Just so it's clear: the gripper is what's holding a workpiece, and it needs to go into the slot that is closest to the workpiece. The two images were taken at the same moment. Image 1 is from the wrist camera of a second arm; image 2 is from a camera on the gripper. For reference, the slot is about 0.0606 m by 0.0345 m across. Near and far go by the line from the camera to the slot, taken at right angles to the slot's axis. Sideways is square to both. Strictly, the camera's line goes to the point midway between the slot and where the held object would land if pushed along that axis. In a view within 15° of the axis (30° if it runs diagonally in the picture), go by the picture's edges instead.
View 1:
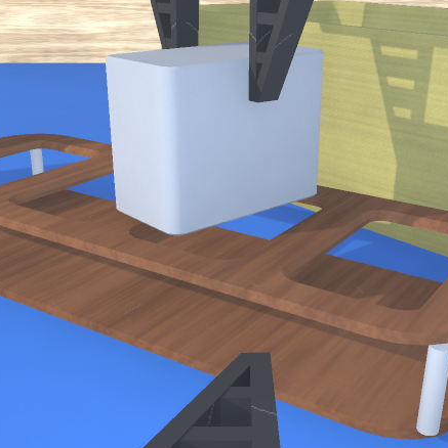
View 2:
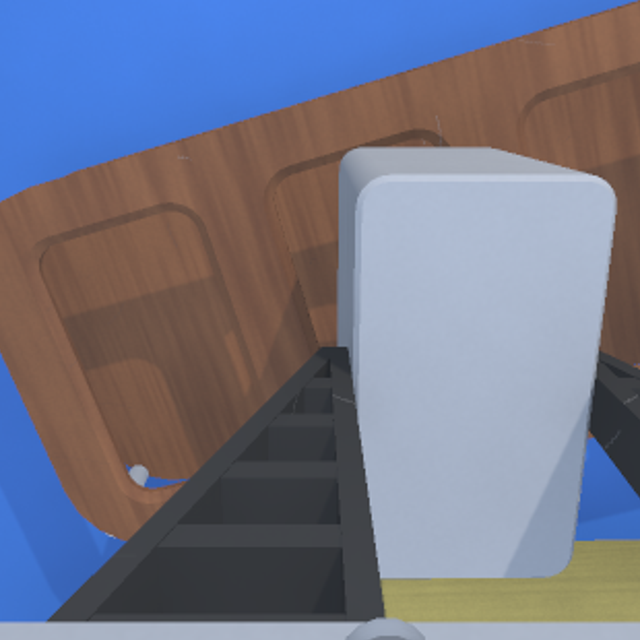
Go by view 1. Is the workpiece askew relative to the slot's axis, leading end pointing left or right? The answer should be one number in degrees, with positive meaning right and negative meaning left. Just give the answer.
1

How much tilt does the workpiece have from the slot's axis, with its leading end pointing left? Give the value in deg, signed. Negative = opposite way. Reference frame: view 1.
-1

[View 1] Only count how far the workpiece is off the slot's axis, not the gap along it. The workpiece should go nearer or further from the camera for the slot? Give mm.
Nearer, 2 mm.

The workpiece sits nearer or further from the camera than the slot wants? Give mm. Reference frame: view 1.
Further, 2 mm.

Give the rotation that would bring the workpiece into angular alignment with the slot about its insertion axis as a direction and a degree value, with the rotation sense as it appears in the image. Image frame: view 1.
anticlockwise 16 deg

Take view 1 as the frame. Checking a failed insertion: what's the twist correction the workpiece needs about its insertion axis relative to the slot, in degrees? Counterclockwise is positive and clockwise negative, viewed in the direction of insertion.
16°
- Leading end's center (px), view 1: [219, 201]
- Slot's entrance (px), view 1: [235, 215]
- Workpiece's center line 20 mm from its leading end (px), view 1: [219, 138]
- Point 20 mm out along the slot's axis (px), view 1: [237, 152]
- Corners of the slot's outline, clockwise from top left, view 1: [128, 232], [241, 182], [329, 200], [228, 259]
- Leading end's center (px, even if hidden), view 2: [417, 295]
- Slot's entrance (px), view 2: [390, 300]
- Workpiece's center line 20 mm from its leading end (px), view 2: [437, 330]
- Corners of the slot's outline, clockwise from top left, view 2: [266, 183], [438, 132], [502, 406], [348, 445]
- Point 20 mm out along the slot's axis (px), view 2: [403, 337]
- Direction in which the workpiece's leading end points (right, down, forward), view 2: [-0.01, -0.26, 0.97]
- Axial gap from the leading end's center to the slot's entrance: 4 mm
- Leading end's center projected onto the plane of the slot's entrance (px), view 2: [414, 289]
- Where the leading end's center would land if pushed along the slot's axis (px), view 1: [219, 212]

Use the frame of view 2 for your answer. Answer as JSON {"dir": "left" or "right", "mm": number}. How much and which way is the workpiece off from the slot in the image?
{"dir": "right", "mm": 6}

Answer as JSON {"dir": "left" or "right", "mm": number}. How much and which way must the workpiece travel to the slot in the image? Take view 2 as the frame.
{"dir": "left", "mm": 6}
